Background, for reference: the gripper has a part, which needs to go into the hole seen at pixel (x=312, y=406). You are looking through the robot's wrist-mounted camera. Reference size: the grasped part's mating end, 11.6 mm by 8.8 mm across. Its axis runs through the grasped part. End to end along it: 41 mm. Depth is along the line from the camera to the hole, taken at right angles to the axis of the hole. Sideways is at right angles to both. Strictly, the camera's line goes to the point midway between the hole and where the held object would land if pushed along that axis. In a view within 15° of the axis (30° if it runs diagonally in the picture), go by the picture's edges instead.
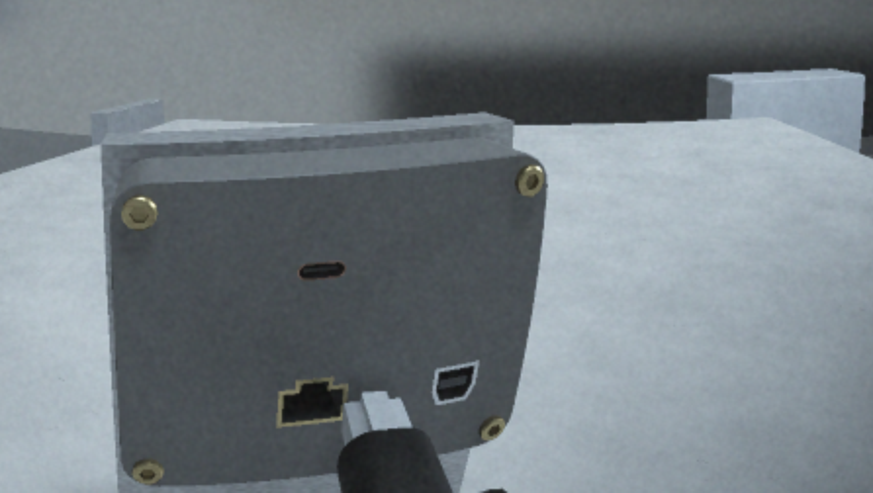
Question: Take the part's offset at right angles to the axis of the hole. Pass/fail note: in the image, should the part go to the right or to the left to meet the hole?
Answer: To the left
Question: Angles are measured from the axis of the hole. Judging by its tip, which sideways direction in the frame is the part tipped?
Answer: Right
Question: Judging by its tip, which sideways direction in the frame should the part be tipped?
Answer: Left
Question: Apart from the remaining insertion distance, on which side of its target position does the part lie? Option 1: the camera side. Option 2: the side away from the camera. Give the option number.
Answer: 2
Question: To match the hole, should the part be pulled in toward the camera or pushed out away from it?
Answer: Pulled in
